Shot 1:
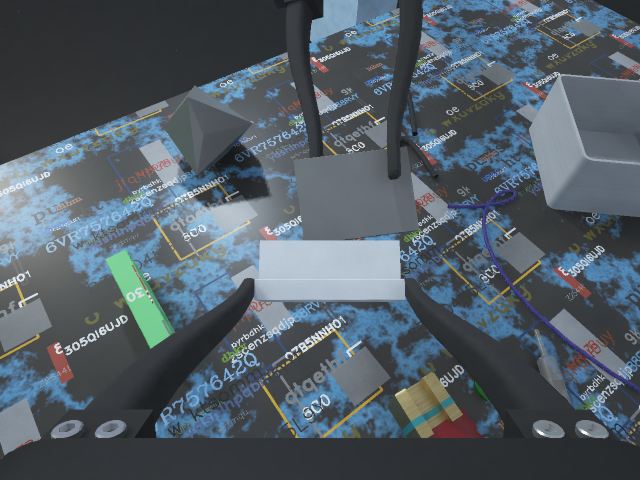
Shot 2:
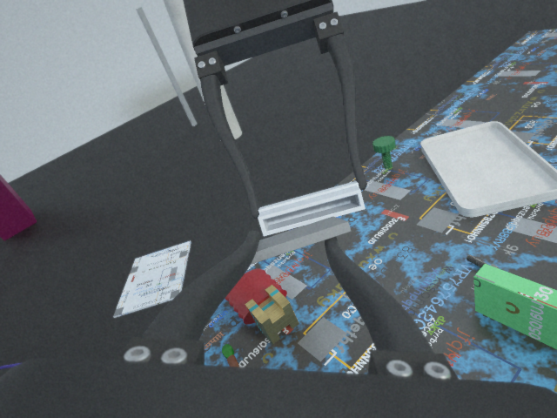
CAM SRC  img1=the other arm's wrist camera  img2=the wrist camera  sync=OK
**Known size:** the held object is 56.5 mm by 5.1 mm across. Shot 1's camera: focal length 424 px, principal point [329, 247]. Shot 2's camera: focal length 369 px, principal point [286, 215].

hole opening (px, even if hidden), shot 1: [329, 243]
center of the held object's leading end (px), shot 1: [361, 237]
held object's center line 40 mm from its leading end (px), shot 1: [350, 158]
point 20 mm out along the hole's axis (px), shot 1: [329, 202]
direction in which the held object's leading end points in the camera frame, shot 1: [0.13, 0.99, -0.06]
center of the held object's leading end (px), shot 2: [289, 234]
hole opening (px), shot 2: [311, 213]
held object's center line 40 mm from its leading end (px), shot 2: [294, 243]
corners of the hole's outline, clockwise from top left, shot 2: [262, 220], [357, 194], [360, 206], [266, 231]
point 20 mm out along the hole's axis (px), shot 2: [311, 220]
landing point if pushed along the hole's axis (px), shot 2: [289, 233]
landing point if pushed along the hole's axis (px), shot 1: [361, 246]
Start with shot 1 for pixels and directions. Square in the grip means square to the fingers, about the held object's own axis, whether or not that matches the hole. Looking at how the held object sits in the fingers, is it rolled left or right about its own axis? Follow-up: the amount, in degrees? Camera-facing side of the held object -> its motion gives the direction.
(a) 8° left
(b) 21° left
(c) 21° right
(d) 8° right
c
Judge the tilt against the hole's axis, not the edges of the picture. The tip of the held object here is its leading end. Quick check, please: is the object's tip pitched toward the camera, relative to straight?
No
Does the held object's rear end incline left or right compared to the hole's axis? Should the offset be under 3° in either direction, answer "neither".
left
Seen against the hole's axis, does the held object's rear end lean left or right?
left
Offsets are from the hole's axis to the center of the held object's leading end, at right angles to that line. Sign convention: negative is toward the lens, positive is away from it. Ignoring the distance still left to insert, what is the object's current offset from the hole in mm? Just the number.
9
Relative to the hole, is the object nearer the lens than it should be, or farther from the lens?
Farther
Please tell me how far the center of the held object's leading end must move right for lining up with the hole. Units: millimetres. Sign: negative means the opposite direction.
-15
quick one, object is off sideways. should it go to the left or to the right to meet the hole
to the left
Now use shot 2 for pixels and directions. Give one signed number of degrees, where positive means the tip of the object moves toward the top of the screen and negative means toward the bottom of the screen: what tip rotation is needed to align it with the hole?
9
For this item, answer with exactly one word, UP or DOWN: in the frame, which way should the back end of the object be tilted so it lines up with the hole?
DOWN
